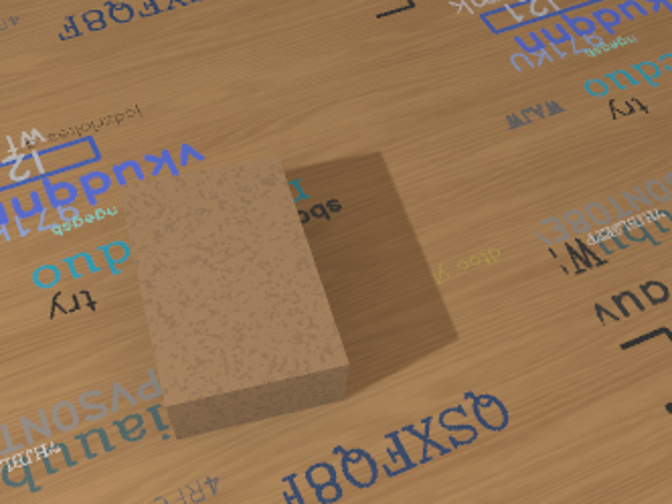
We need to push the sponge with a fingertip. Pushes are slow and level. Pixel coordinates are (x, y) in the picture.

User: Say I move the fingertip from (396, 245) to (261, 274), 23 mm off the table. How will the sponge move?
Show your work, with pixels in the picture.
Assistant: In the picture, it goes mostly left.
The center of mass is at (229, 291). Projected to the push's height, it's at (228, 281).
The push's line passes through the center of mass.
Pushing left, through the center of mass, slides it with almost no turn.
Answer: It slides along with almost no turn.
